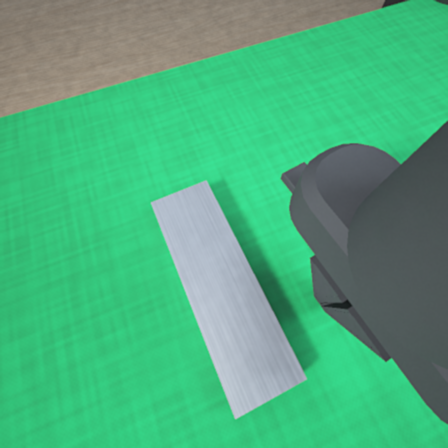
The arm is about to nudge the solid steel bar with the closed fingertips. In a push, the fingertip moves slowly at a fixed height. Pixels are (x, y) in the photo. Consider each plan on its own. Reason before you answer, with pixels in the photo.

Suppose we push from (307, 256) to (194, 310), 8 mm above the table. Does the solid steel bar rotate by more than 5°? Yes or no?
Center of mass: (218, 280)
Looking along the push, its line passes 11 mm left of the center of mass.
Pushing on the left turns it clockwise.
Answer: Yes

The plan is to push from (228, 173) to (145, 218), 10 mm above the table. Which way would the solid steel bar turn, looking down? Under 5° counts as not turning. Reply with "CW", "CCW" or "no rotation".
Center of mass: (218, 280)
Looking along the push, its line passes 67 mm right of the center of mass.
Pushing on the right turns it counterclockwise.
Answer: CCW

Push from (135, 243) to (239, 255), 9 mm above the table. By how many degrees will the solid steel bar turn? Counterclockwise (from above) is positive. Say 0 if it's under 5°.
Center of mass: (218, 280)
Looking along the push, its line passes 19 mm left of the center of mass.
Pushing on the left turns it clockwise.
Answer: -35

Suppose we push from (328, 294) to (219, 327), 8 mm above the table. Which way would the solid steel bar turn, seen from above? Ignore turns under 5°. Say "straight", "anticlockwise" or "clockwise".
Center of mass: (218, 280)
Looking along the push, its line passes 28 mm left of the center of mass.
Pushing on the left turns it clockwise.
Answer: clockwise

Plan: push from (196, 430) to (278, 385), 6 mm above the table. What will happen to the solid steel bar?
Center of mass: (218, 280)
Looking along the push, its line passes 70 mm right of the center of mass.
Pushing on the right turns it counterclockwise.
Answer: It slides, and turns counterclockwise by about 20° (seen from above).

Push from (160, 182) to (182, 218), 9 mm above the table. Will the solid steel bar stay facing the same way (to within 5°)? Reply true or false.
Center of mass: (218, 280)
Looking along the push, its line passes 1 mm left of the center of mass.
That leaves almost no lever to turn it.
Answer: true
